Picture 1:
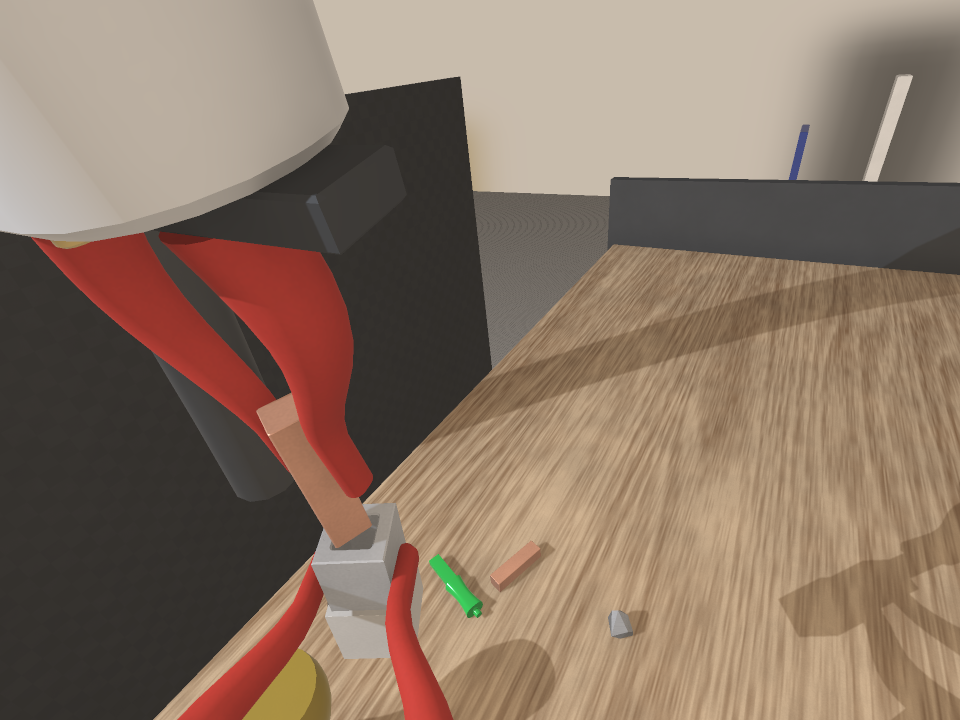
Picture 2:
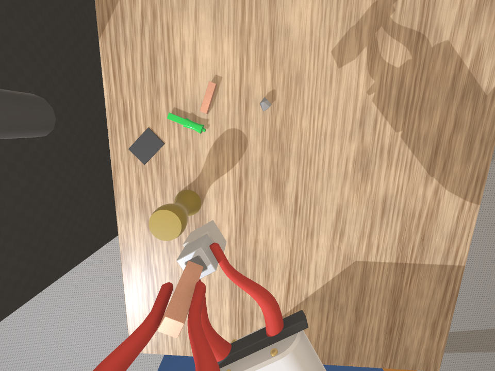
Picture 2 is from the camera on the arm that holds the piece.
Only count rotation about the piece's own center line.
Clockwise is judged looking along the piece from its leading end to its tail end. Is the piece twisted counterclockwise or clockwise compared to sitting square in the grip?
counterclockwise
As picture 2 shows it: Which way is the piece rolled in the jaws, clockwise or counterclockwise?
clockwise
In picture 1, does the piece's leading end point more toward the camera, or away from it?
away
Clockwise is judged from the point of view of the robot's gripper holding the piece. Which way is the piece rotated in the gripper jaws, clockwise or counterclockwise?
clockwise
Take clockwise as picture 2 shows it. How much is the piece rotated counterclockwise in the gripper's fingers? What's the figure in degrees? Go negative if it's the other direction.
-27.6
